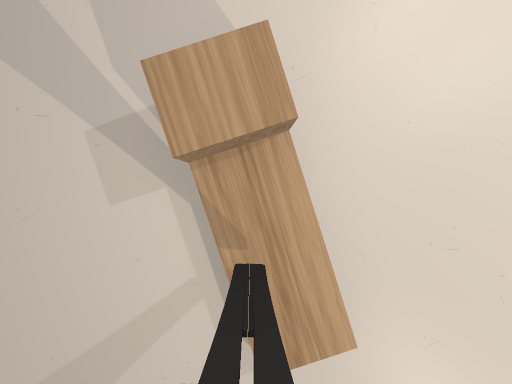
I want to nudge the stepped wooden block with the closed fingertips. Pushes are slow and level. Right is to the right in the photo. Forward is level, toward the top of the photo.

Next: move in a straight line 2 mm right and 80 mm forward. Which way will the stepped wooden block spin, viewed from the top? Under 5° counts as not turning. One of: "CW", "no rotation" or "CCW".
no rotation
